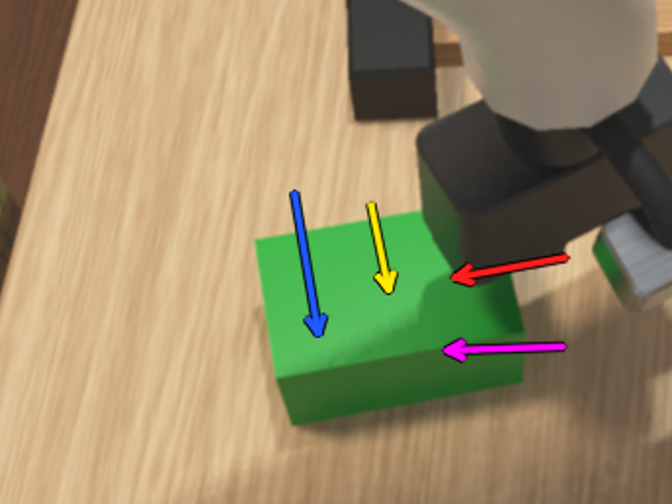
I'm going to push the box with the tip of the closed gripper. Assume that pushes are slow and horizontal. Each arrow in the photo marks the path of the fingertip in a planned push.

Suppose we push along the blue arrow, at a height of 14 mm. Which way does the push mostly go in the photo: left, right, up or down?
down

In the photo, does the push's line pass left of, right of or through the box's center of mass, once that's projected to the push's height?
Left of it

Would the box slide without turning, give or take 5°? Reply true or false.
false
